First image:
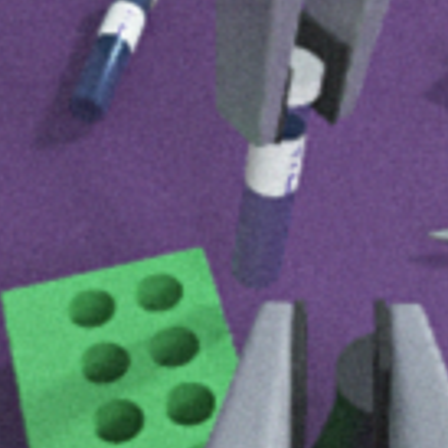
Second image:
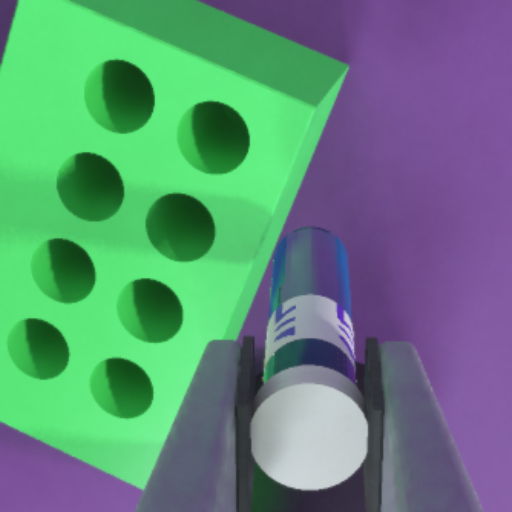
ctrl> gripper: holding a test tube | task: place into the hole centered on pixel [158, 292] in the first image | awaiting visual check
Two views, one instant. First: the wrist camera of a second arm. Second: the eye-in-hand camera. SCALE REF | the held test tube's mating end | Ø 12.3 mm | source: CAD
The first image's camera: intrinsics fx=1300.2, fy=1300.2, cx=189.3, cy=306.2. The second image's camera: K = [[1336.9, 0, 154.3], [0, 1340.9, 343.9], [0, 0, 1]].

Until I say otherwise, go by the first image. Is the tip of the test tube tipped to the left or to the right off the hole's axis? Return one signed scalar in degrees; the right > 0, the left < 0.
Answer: -10
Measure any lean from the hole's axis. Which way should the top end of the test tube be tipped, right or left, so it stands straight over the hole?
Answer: It should be tipped left.
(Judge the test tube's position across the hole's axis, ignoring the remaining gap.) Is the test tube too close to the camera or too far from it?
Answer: Too close
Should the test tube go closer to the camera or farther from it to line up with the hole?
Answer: Farther
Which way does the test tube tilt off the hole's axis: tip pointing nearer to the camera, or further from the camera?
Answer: nearer
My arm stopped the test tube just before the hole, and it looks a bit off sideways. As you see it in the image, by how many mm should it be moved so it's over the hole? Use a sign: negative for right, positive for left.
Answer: +25.1 mm
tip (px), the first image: (255, 273)
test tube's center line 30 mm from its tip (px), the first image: (270, 181)
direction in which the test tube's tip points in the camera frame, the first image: [-0.08, 0.71, 0.70]
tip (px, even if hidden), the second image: (310, 260)
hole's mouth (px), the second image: (213, 138)
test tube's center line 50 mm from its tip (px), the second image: (309, 392)
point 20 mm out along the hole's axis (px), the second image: (178, 173)
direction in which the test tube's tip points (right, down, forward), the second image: [0.11, -0.41, 0.91]
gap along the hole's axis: 9.9 mm
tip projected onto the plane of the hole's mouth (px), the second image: (322, 239)
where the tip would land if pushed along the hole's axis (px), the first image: (256, 297)
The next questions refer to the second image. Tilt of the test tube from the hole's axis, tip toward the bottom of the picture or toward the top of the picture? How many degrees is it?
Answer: down, 2°
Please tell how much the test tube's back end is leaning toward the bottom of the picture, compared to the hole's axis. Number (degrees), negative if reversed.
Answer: -2
